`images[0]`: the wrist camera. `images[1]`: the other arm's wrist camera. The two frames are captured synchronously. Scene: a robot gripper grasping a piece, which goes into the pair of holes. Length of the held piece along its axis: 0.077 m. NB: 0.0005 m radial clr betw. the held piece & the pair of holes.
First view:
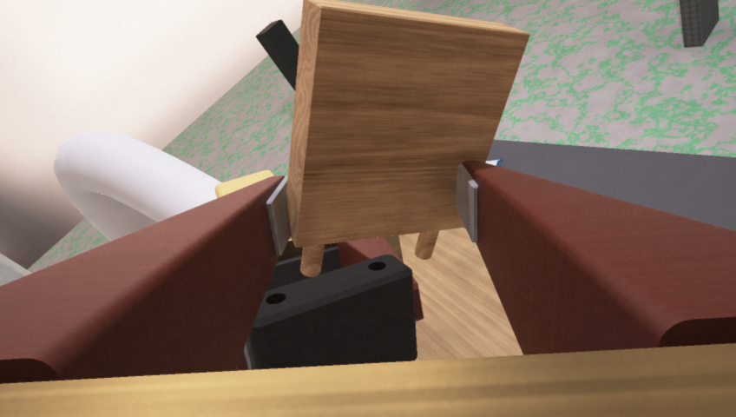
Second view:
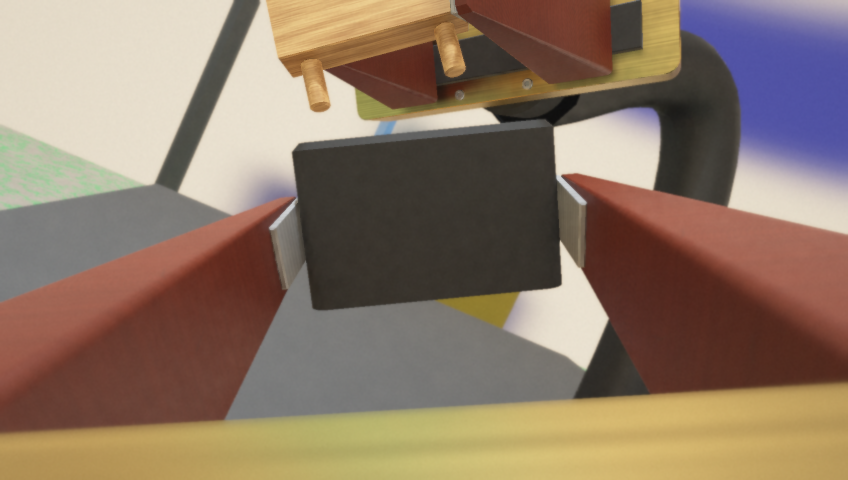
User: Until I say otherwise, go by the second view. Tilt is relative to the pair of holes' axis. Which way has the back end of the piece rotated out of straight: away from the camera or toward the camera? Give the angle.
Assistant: Away from the camera, 17°
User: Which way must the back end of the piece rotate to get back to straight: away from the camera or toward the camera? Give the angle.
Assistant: Toward the camera, 17°
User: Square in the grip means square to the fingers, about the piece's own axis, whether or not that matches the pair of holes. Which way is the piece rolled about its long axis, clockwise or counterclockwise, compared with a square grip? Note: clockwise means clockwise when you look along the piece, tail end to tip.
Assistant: counterclockwise
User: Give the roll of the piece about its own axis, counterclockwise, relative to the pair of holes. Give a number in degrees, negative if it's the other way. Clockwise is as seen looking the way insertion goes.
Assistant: -2
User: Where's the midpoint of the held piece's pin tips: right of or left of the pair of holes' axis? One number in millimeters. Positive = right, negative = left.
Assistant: -7.5
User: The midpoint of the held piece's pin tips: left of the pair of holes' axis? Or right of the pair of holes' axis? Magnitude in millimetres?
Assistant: left, 7.5 mm
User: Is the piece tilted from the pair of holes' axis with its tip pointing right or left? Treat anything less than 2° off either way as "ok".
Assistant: right
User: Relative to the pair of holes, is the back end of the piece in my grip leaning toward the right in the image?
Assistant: No
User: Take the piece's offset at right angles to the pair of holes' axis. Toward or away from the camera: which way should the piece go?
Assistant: Toward the camera
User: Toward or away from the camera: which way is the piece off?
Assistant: Away from the camera
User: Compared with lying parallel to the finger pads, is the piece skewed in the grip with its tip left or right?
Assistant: right
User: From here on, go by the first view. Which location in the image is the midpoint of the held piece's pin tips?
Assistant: x=369, y=262
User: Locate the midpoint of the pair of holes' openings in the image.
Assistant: x=329, y=281
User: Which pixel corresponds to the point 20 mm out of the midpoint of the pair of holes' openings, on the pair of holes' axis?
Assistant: x=322, y=233
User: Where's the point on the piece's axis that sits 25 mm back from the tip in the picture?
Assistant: x=384, y=198
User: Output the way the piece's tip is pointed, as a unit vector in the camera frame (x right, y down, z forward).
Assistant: [-0.17, 0.84, 0.51]
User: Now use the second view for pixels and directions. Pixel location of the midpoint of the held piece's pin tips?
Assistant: x=387, y=90
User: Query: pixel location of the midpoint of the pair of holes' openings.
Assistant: x=419, y=132
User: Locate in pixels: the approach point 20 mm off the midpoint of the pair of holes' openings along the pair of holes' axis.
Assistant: x=411, y=52
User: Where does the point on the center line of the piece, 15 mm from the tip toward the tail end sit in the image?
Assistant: x=376, y=45
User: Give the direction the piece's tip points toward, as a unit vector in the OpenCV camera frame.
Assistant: [0.23, 0.96, -0.15]
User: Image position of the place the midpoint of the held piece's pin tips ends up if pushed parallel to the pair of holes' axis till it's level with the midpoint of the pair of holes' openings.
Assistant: x=392, y=139
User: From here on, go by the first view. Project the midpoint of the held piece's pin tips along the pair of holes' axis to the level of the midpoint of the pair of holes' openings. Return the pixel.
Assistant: x=373, y=299
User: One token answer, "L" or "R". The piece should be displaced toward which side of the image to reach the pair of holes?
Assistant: L
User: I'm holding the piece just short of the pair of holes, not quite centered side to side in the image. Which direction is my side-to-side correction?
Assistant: Leftward.
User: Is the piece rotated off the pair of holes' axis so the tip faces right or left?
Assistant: left
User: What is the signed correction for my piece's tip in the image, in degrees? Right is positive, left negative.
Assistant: 14°
